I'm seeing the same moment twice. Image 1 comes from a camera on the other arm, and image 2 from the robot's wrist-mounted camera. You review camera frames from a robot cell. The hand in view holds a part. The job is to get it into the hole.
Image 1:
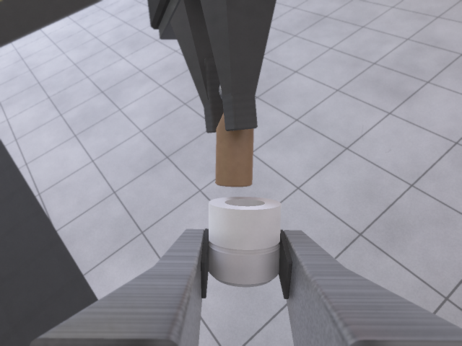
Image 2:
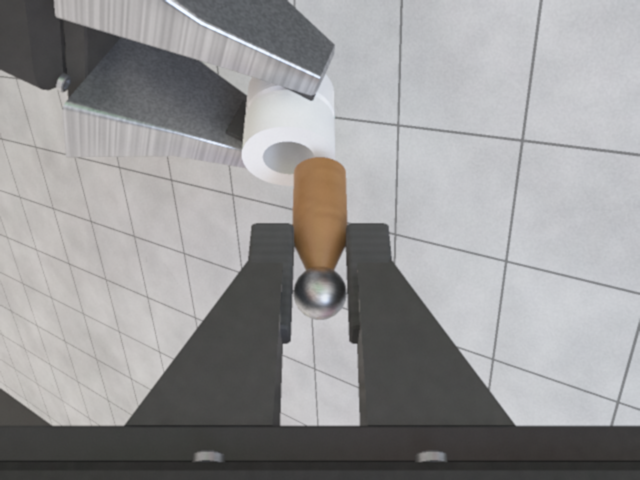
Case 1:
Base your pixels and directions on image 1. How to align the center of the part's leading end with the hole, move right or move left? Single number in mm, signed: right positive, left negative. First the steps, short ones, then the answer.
Leading end at (233, 184), hole at (244, 202)
Gap along the axis ≈ 4.9 mm
Pushed straight in, it lands at (233, 198)
Its miss has a component of 11.2 px left
Scale that way ≈ 2.97 px/mm
Offset = 11.2 / 2.97 = 3.8 mm
Answer: 3.8
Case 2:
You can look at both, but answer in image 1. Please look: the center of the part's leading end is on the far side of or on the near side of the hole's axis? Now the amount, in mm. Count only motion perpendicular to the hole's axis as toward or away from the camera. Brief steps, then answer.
Image 1: leading end at (233, 184), hole at (244, 202)
Image 2: leading end at (319, 172), hole at (288, 158)
Let g be the gap along the axis, d the offset away from image 1's camera, and s the offset to the right in image 1
s ≈ -3.8 mm
In image 1 it looks 6.0 mm out along the axis: 0.98 g + 0.18 d = 6.0
In image 2 it looks 7.8 mm across the axis (right is positive): 0.95 d - 0.32 s = 7.8
Solving: g = 4.8 mm, d = 6.9 mm
Answer: far side, 6.9 mm
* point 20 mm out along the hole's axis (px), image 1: (245, 140)
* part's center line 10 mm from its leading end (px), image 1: (234, 156)
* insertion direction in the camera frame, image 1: [-0.01, 1.00, 0.08]
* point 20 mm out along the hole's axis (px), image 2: (286, 226)
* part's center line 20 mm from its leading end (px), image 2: (320, 243)
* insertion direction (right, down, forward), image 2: [0.00, -0.87, 0.50]
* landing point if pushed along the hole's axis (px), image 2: (319, 156)
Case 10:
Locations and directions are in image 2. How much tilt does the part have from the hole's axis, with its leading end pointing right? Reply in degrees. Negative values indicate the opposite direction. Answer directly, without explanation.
0
